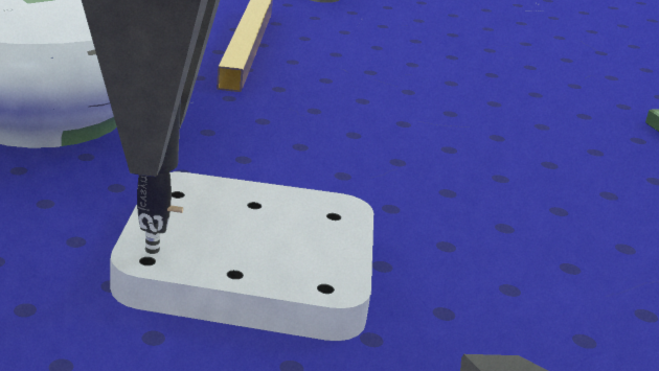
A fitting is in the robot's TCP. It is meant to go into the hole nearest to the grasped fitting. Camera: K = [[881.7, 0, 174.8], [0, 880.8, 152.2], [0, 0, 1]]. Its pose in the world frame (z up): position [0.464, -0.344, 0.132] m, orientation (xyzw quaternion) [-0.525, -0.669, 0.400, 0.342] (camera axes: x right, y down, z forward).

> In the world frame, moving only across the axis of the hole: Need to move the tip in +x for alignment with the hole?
yes

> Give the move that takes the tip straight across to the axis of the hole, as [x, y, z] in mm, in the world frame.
[2.4, -0.6, 0.0]

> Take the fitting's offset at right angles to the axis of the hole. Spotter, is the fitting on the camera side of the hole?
No

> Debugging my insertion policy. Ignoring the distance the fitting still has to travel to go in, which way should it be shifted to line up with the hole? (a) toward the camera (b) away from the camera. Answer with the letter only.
a

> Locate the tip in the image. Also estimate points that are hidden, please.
(152, 250)

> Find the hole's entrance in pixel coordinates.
(147, 261)

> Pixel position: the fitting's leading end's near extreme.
(152, 254)

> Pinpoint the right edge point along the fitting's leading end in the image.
(159, 250)

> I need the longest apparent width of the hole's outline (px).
16 px

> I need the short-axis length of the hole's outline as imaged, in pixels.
9 px

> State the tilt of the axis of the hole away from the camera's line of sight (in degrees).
56°

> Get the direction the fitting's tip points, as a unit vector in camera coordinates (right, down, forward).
[-0.04, 0.89, 0.45]

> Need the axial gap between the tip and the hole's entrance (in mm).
2 mm

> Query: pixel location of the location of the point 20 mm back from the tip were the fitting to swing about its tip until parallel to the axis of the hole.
(154, 180)

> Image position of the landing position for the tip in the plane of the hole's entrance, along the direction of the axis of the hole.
(152, 256)
